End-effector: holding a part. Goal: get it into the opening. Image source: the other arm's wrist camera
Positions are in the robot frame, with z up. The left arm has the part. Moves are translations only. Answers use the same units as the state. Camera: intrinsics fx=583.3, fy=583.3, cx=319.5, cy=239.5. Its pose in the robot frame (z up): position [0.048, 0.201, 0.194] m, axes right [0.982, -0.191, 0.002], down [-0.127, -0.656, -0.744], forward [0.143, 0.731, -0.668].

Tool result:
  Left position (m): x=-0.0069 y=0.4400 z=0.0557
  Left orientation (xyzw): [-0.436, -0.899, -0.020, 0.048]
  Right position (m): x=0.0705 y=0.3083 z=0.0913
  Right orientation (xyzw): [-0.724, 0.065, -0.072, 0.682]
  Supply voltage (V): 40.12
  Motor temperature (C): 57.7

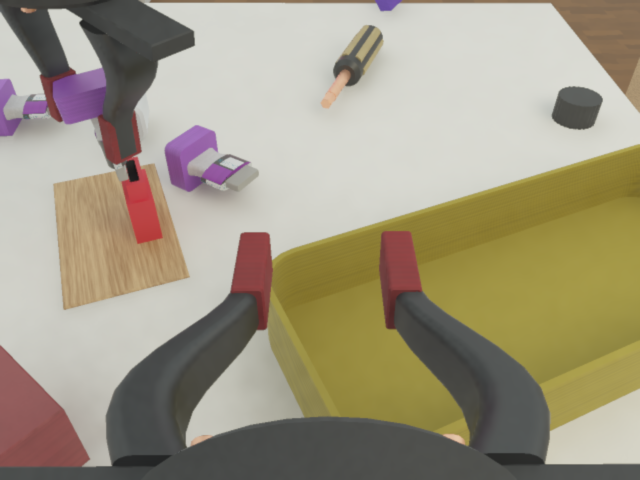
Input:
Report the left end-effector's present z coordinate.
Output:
0.0557
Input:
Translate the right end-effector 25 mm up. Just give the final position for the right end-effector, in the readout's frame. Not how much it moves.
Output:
x=0.0705 y=0.3083 z=0.1163
